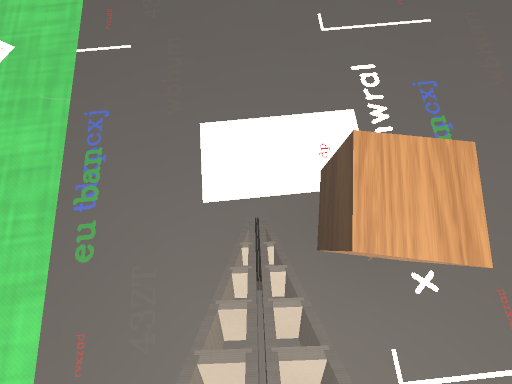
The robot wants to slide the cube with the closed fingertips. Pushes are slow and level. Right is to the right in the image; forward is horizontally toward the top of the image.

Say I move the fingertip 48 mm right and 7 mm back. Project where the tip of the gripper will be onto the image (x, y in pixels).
(356, 235)

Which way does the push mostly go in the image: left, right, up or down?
right

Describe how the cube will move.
It slides, and turns counterclockwise by about 30° (seen from above).

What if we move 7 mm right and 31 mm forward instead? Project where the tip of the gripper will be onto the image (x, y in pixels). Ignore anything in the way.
(269, 161)
